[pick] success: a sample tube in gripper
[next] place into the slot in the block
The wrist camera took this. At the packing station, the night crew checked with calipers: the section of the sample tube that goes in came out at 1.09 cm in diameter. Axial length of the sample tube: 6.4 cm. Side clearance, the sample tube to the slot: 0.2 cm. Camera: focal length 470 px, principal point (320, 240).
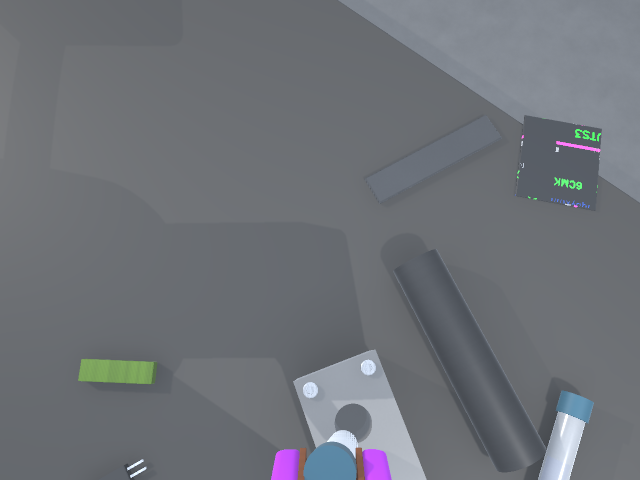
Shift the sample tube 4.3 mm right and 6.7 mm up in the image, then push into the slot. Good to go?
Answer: No. Tilt the sample tube's rear end 5 deg right and 4 deg down in the image, pivoting on its leading end. Then make that move, and slide it straight in.
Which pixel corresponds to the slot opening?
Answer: (353, 423)
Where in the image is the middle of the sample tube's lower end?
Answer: (343, 445)
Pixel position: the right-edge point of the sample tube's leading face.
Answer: (356, 445)
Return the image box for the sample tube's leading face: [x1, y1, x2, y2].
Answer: [330, 431, 356, 459]
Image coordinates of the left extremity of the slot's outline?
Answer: (334, 423)
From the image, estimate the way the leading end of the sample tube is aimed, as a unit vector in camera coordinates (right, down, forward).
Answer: [0.10, 0.30, 0.95]
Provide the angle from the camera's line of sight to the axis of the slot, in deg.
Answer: 8 deg
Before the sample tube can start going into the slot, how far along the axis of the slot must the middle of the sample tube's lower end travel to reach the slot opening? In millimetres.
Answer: Can't tell exactly from nearly end-on: about 0 to 20 mm. A look from the side would settle it.
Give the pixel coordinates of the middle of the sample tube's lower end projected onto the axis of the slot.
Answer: (354, 426)
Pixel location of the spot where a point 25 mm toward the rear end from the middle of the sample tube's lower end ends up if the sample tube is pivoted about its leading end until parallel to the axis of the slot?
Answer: (345, 459)
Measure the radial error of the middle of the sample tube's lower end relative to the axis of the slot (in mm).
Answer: 8.0 mm
